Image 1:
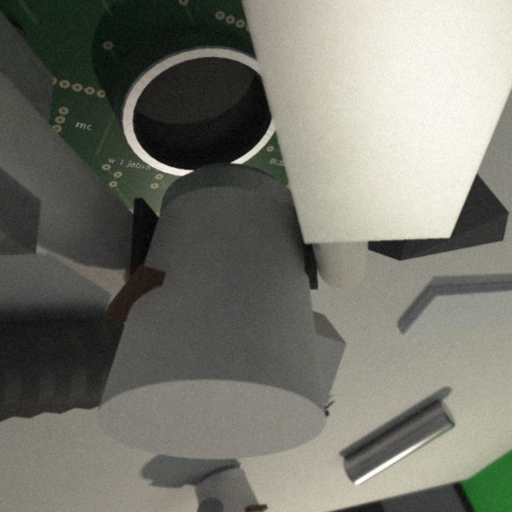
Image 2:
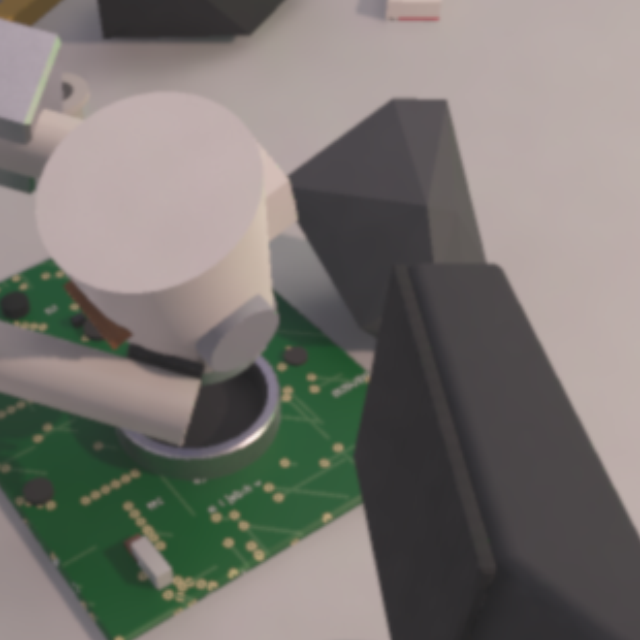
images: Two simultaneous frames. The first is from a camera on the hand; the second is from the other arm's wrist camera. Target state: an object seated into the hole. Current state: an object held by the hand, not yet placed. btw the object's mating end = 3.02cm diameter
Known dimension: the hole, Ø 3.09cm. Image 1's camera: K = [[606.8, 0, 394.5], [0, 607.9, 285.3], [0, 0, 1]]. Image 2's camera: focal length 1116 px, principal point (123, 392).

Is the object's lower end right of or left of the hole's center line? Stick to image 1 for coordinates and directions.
left
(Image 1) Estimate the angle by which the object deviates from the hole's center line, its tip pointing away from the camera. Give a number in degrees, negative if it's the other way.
4
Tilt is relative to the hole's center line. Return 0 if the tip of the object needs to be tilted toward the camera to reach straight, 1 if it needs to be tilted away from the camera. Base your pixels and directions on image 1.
0
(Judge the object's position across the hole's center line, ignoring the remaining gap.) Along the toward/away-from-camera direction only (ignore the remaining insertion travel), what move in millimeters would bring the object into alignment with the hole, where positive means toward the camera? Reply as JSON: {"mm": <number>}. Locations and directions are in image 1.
{"mm": 4}
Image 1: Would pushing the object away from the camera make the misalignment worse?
Yes
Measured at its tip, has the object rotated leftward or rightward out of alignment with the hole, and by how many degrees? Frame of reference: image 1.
Rightward, 21°
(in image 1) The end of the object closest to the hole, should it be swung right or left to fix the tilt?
It should be swung left.
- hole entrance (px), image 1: (206, 118)
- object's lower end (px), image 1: (235, 200)
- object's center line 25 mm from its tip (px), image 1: (227, 295)
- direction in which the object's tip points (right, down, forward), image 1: [-0.08, -0.84, 0.54]
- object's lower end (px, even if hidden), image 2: (205, 325)
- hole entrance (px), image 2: (194, 392)
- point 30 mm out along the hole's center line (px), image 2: (185, 292)
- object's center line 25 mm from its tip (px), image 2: (180, 267)
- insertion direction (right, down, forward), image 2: [0.11, 0.68, 0.72]
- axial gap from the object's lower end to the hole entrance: 23 mm
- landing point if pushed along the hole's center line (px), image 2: (211, 400)
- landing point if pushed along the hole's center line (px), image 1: (205, 133)
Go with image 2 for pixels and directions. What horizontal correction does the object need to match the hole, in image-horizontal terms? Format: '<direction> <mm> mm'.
left 4 mm
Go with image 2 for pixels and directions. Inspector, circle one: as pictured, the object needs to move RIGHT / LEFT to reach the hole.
Left
